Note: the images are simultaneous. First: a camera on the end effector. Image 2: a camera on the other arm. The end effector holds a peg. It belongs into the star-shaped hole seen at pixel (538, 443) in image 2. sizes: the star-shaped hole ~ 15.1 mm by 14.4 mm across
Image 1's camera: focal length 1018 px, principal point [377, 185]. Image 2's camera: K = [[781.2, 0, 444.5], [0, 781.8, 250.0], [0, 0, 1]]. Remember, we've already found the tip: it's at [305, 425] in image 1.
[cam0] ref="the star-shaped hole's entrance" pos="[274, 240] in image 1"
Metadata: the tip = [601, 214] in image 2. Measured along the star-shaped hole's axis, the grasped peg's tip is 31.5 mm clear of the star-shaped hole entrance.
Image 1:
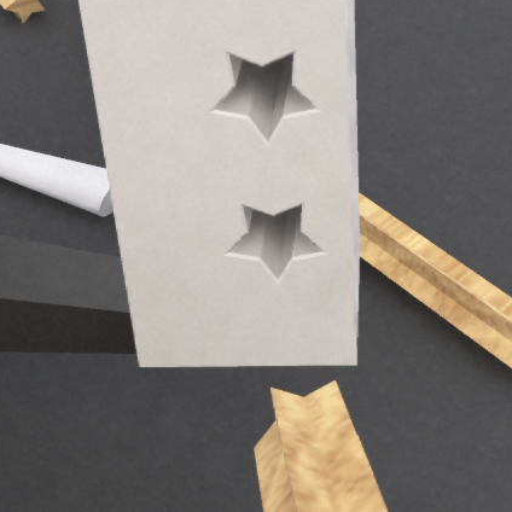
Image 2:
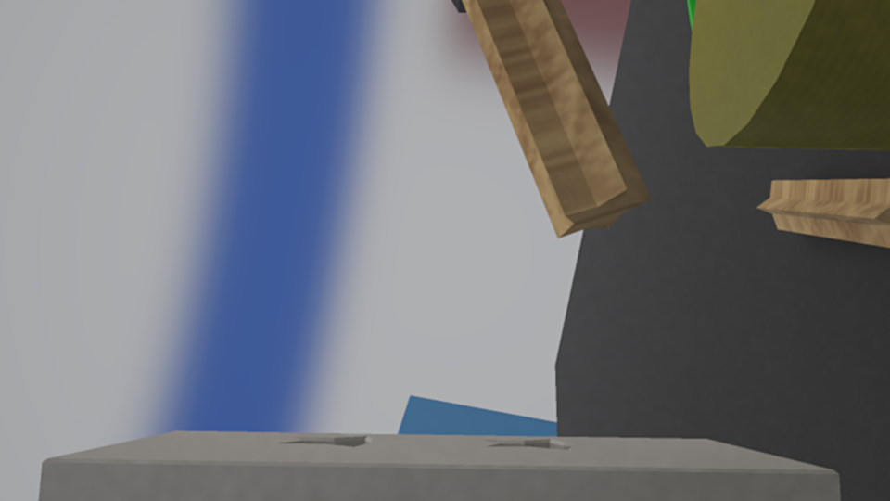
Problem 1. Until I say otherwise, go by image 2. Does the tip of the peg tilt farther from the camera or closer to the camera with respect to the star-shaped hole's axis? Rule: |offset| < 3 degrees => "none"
closer

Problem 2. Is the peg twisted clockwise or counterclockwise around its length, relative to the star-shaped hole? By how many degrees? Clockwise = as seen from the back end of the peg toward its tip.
0 degrees

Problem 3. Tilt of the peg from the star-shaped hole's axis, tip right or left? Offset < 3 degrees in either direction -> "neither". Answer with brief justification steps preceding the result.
Tip at [601, 214]
30 mm back along its center line: [529, 45]
If it were straight, that would be at [598, 17]
The difference has a component of 69.4 px left
At about 6.64 px/mm, that's 69.4 / 6.64 = 10.5 mm
Its back end leans asin(10.5 / 30) = 20° that way, so its tip points right
Answer: right

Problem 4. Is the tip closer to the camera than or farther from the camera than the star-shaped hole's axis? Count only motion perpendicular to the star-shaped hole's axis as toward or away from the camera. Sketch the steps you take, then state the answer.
Image 2: tip at [601, 214], star-shaped hole at [538, 443]
Image 1: tip at [305, 425], star-shaped hole at [274, 240]
Let g be the gap along the axis, d the offset away from image 2's camera, and s the offset to the right in image 2
s ≈ 8.8 mm
In image 2 it looks 32.0 mm out along the axis: 1.0 g + 0.08 d = 32.0
In image 1 it looks 8.1 mm across the axis (right is positive): 1.0 d + 0.03 s = 8.1
Solving: g = 31.4 mm, d = 7.8 mm
Answer: farther
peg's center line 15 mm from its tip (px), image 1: [319, 475]
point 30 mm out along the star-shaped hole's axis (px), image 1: [255, 363]
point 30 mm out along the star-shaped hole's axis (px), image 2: [537, 215]
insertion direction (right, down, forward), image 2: [-0.01, 0.99, -0.16]
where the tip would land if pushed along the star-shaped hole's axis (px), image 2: [605, 440]
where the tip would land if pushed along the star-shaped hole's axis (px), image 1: [316, 290]
